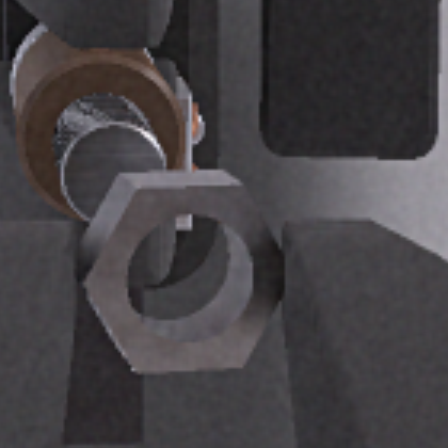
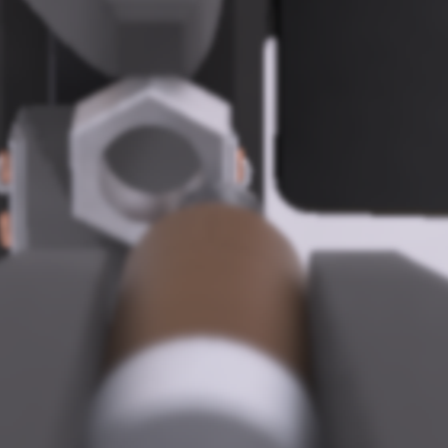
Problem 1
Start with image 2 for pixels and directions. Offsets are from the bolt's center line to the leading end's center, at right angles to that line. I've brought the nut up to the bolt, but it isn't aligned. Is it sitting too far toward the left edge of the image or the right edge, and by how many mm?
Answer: The left edge, 5.8 mm

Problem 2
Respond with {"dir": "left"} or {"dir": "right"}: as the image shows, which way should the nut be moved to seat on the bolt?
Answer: {"dir": "right"}

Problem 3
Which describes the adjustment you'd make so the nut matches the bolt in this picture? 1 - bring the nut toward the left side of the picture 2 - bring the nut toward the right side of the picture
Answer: 2

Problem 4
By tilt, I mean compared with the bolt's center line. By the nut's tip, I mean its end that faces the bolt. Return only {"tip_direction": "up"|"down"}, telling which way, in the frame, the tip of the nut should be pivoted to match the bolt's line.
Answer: {"tip_direction": "up"}

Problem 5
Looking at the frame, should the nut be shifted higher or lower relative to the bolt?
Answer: Lower
